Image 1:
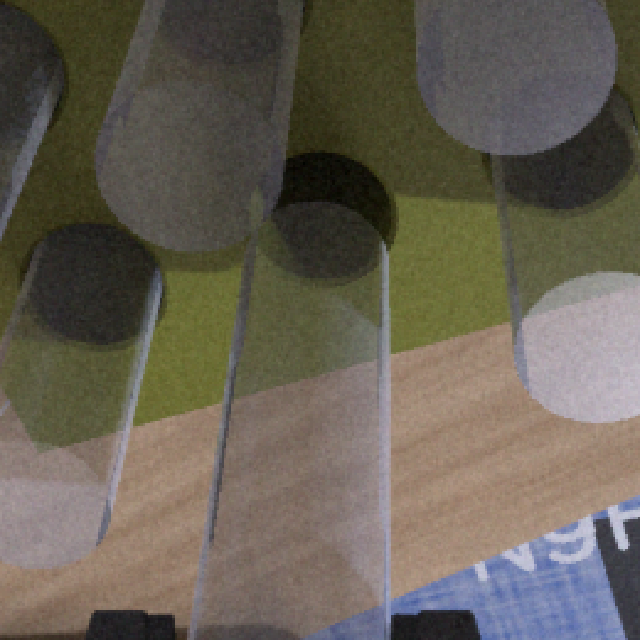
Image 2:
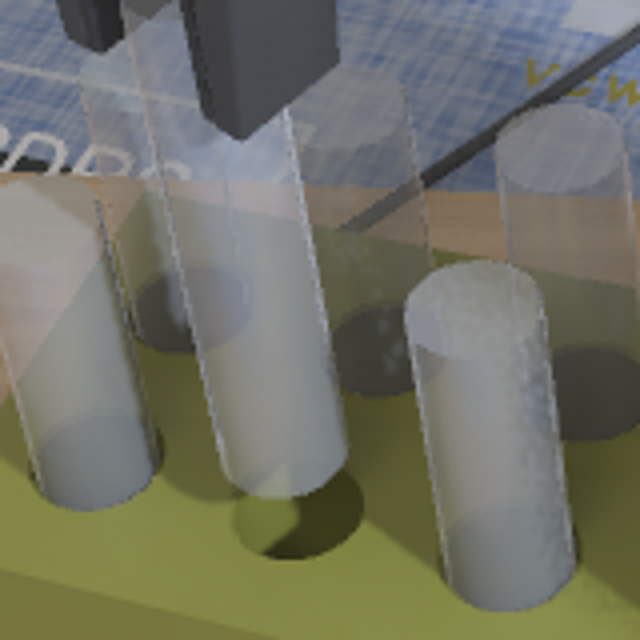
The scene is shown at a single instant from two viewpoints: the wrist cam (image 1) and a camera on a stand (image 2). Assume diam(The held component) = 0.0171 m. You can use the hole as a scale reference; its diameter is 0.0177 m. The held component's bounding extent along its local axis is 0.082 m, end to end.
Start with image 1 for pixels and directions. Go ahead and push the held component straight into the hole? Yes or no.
Yes. It's lined up and straight, so push it straight in.
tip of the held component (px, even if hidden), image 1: (316, 262)
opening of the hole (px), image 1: (319, 219)
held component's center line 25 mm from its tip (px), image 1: (308, 379)
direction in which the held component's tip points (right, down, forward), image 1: [0.05, -0.56, 0.83]
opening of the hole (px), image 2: (297, 505)
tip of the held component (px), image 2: (286, 454)
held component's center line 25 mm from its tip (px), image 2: (258, 320)
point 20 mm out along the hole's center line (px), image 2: (276, 401)
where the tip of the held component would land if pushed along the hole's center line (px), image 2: (296, 506)
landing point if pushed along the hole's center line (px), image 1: (319, 221)
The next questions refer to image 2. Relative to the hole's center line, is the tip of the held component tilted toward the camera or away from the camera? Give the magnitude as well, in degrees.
0 degrees
